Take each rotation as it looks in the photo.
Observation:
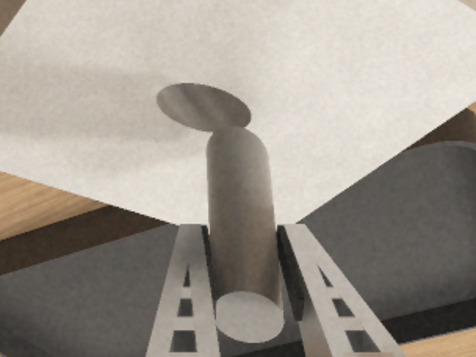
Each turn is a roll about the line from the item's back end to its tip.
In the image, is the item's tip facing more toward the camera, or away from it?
Away

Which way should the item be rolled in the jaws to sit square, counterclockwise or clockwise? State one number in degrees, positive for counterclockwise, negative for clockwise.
-16
